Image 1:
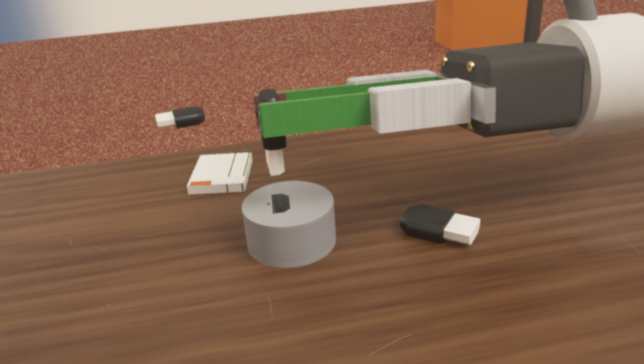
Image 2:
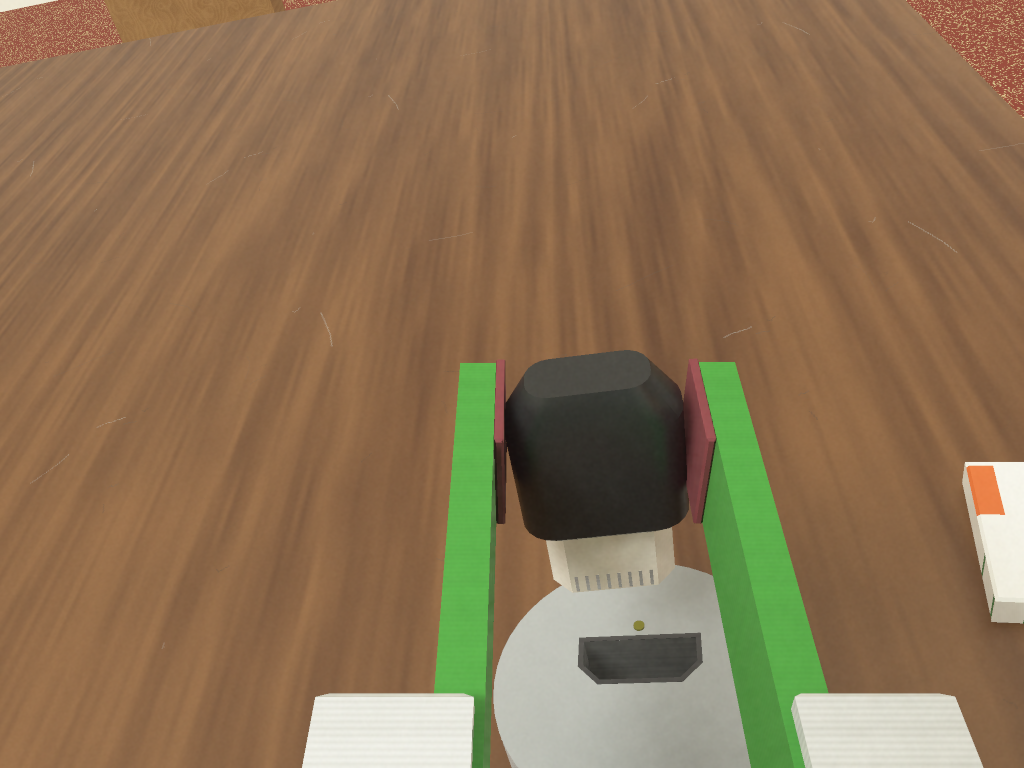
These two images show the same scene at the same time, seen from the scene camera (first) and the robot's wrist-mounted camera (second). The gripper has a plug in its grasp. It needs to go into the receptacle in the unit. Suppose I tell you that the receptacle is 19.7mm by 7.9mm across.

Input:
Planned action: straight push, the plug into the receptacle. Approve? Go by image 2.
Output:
Not yet. Twist the plug 5 degrees clockwise, as seen from its rear end. Move the plug 1 mm right and 1 mm toward the camera. Then slide it straight in.
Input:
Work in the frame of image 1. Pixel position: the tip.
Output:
(275, 167)
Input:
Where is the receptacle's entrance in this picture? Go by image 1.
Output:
(280, 203)
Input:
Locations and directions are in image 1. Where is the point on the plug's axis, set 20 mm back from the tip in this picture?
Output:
(272, 132)
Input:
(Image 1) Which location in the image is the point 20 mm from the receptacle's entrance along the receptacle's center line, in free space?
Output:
(277, 170)
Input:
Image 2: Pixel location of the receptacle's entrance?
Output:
(639, 658)
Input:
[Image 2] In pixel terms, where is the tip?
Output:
(613, 570)
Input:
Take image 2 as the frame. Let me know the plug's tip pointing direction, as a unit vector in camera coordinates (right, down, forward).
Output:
[0.16, 0.77, 0.62]
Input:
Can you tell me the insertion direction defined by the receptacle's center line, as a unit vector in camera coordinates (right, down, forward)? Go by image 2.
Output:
[0.19, 0.77, 0.61]
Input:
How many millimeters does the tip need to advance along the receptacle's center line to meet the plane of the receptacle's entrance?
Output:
23 mm
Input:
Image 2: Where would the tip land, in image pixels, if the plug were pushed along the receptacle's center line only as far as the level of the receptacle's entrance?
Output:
(630, 655)
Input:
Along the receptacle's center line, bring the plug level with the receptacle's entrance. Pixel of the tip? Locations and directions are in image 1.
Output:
(279, 204)
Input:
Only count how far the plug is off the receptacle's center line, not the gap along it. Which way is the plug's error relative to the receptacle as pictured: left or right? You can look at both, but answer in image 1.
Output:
Left
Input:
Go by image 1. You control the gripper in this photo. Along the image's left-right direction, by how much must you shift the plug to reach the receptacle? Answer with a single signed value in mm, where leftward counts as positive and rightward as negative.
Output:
-1 mm
